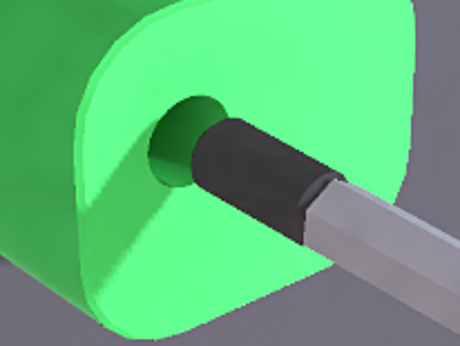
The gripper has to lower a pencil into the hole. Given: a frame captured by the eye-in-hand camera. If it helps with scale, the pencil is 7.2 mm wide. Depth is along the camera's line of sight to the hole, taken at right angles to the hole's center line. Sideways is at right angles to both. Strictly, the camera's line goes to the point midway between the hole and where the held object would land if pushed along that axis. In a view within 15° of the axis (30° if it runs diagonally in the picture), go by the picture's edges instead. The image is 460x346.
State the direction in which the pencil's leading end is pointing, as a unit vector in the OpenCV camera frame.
[-0.83, -0.42, 0.37]
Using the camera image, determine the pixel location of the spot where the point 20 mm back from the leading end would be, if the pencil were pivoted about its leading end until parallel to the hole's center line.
[367, 236]
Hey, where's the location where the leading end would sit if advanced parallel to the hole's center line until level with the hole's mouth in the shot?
[184, 132]
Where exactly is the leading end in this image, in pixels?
[213, 149]
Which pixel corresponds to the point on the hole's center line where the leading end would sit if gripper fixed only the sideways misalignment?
[218, 158]
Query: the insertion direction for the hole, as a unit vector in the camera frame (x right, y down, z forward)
[-0.78, -0.38, 0.50]
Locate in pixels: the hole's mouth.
[189, 141]
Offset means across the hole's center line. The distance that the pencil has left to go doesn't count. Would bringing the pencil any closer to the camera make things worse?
Yes
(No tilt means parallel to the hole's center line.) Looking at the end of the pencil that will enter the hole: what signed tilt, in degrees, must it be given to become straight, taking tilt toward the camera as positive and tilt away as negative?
-8°
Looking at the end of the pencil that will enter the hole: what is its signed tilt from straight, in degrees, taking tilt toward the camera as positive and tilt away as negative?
8°
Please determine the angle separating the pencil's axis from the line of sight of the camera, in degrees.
54 degrees
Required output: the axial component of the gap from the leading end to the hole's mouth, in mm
4.0 mm
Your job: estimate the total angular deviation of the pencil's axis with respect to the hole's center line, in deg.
8 degrees
